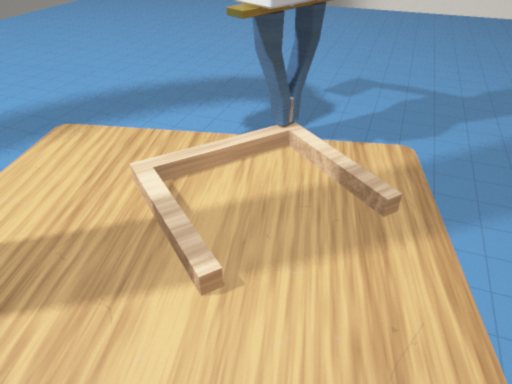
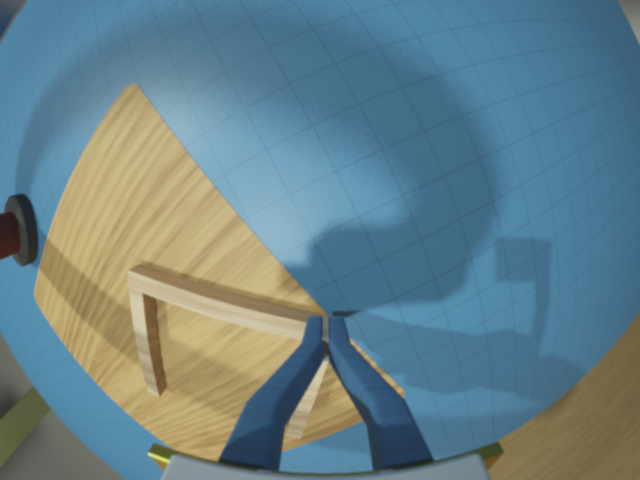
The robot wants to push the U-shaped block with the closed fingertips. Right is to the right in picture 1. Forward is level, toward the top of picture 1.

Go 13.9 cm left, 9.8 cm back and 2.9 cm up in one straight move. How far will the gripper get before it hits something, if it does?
All the way
